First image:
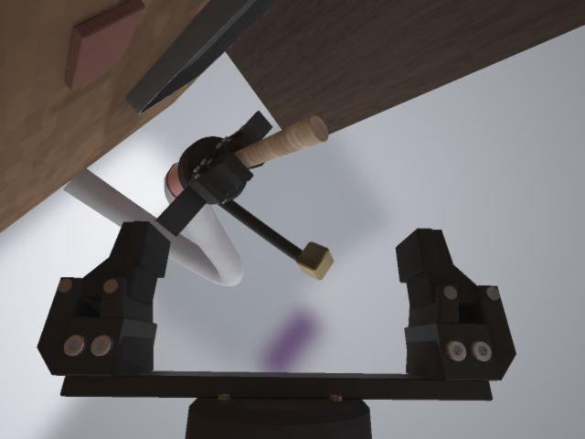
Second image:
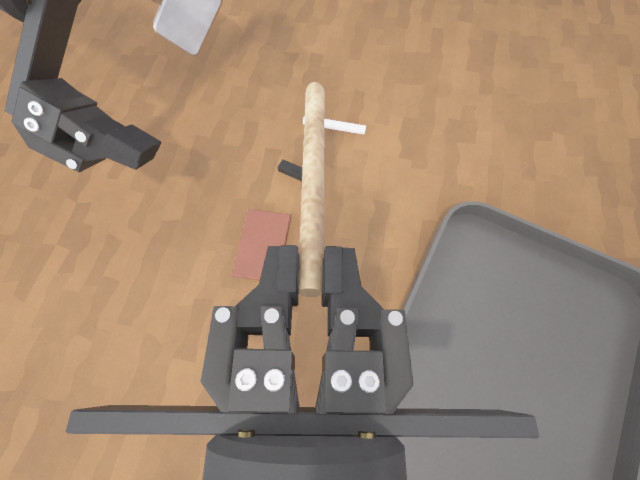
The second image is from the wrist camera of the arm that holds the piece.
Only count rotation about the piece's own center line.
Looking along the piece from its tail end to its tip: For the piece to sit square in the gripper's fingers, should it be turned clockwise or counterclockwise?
clockwise
